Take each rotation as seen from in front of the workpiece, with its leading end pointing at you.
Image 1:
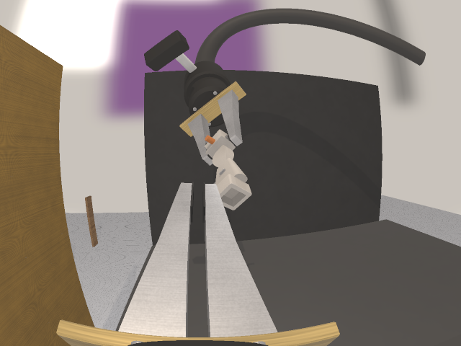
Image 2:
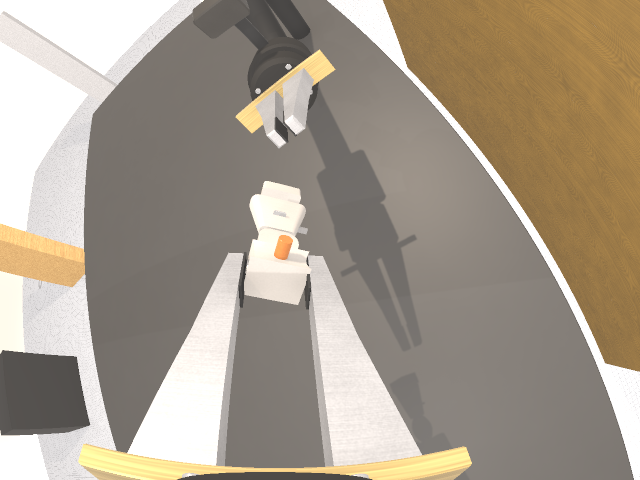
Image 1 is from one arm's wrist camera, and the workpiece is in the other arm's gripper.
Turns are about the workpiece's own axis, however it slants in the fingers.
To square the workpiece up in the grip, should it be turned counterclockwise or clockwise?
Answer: clockwise

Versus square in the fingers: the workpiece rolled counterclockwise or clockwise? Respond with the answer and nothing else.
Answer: counterclockwise

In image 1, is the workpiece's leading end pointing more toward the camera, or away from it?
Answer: toward
